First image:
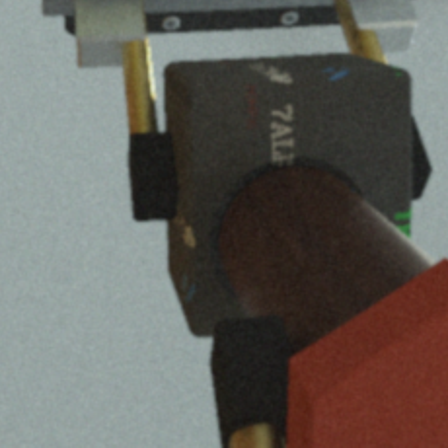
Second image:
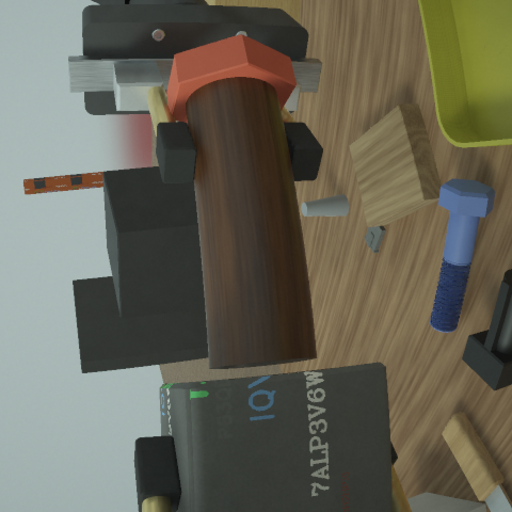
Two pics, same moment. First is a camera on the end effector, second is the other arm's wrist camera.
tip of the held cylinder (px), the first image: (292, 238)
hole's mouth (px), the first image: (291, 238)
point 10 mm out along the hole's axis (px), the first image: (303, 251)
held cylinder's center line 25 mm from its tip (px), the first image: (324, 278)
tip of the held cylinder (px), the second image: (263, 364)
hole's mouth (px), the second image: (261, 376)
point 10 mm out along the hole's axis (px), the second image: (258, 340)
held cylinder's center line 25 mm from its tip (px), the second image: (255, 275)
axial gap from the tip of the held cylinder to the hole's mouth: 0.003 m
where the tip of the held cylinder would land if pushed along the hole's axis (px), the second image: (264, 375)
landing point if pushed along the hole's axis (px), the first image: (289, 234)
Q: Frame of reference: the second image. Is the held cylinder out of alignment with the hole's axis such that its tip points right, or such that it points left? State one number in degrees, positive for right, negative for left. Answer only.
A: 0
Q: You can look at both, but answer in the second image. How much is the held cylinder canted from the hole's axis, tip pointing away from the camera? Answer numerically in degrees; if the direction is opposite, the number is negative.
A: -1
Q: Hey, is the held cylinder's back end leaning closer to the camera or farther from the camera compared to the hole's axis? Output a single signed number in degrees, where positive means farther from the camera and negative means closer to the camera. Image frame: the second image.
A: +1
